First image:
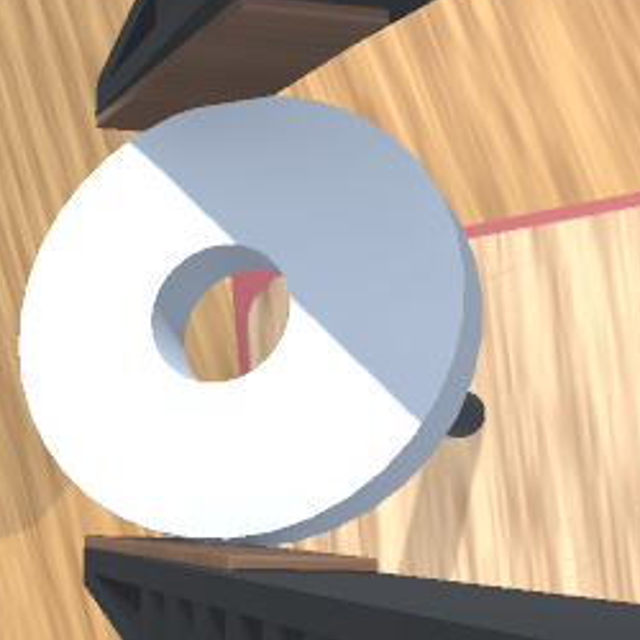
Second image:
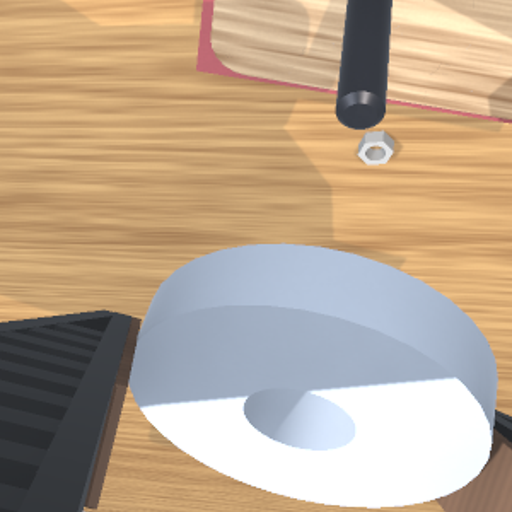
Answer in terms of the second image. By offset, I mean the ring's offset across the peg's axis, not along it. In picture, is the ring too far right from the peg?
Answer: No

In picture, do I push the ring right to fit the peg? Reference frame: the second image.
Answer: Yes

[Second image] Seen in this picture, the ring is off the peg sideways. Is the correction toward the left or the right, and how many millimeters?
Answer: Toward the right, 3.6 mm

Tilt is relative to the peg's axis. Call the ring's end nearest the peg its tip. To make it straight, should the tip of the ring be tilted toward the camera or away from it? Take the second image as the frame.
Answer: The tip should be tilted 2.6° toward the camera.

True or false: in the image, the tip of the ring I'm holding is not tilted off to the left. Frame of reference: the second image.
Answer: True

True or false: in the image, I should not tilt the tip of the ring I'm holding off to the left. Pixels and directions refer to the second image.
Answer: False

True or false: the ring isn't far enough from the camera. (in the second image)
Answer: False

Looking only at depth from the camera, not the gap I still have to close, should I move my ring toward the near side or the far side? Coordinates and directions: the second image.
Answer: Toward the near side.
